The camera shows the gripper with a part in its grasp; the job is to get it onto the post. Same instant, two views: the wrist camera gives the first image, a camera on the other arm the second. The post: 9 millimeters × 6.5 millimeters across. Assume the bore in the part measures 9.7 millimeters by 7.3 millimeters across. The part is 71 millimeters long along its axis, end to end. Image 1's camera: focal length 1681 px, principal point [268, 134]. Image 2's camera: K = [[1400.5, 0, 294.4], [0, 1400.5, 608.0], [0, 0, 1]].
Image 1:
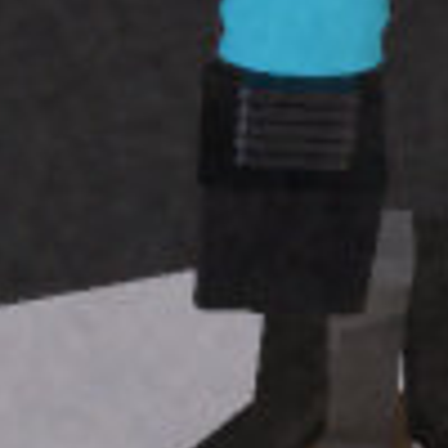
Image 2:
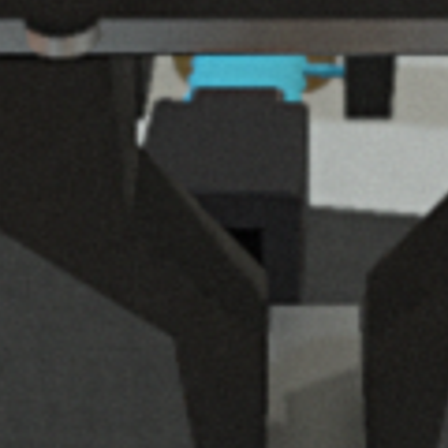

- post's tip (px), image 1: [372, 234]
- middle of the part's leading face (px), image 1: [280, 253]
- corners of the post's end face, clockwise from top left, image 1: [331, 209], [412, 211], [414, 260], [331, 259]
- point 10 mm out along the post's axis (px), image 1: [377, 180]
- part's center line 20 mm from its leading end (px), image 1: [292, 135]
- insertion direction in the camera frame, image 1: [0.00, 0.61, 0.79]
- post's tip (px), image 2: [313, 332]
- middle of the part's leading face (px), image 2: [216, 259]
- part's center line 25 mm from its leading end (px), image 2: [235, 148]
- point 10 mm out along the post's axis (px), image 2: [312, 280]
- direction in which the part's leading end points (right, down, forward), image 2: [-0.05, 0.69, -0.72]
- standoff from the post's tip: 5 mm
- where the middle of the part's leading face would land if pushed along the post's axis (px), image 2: [214, 283]
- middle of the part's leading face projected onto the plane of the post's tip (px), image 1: [279, 278]
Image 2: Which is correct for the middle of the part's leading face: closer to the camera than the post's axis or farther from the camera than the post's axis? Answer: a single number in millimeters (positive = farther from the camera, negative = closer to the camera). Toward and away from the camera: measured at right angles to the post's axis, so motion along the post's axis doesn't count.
-5
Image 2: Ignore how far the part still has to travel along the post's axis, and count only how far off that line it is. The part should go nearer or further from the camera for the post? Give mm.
Further, 5 mm.
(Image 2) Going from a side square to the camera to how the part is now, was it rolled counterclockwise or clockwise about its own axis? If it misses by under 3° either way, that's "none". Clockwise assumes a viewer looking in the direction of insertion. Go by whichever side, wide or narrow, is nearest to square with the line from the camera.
clockwise
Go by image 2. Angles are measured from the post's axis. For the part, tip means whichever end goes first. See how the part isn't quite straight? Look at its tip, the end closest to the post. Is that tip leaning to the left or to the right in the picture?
Left
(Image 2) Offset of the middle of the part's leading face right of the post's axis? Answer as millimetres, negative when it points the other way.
-10
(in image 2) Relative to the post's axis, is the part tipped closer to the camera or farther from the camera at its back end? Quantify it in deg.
1° farther
